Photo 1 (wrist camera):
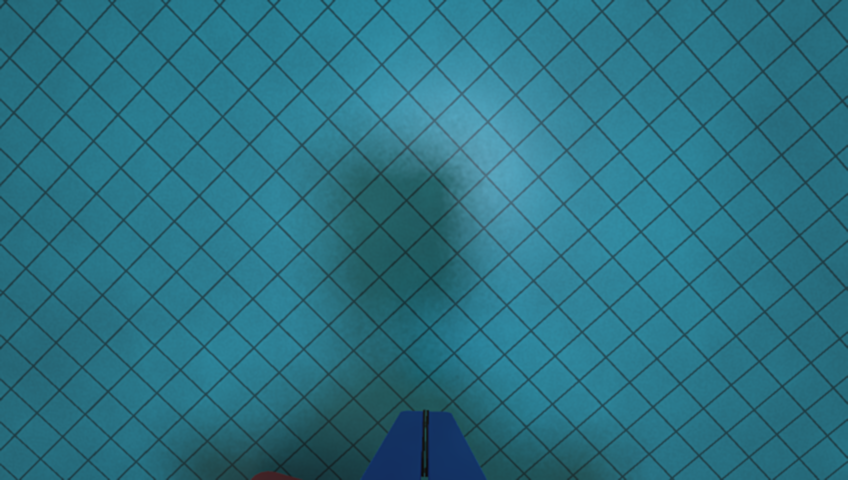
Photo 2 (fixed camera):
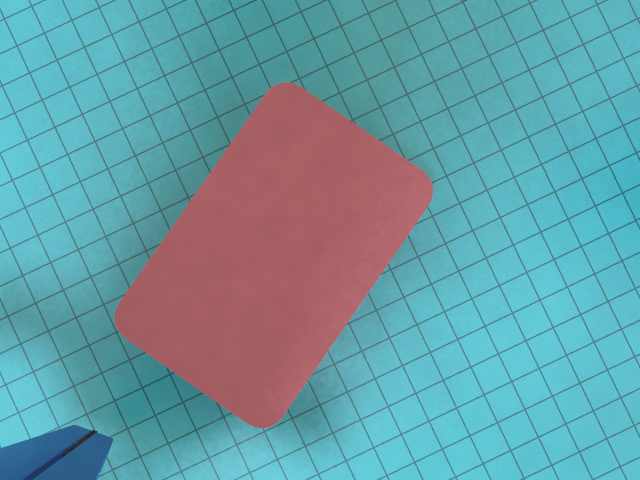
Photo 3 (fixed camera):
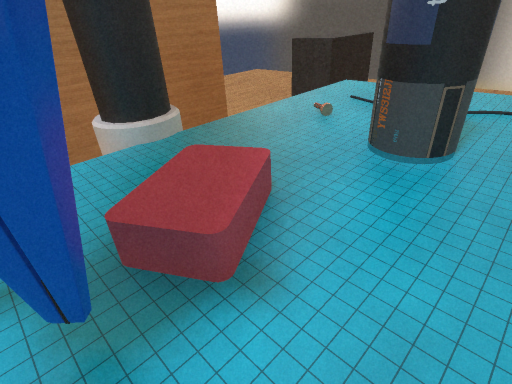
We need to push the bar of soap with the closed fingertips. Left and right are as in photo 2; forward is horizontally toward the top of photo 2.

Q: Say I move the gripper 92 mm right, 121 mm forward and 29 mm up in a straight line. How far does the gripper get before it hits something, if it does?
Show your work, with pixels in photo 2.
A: Path of the gripper's tip: [93, 437] to [384, 33]
Height above the table: 12 mm to 41 mm
After 33 mm, a finger hits the bar of soap at [167, 367].
Answer: About 33 mm
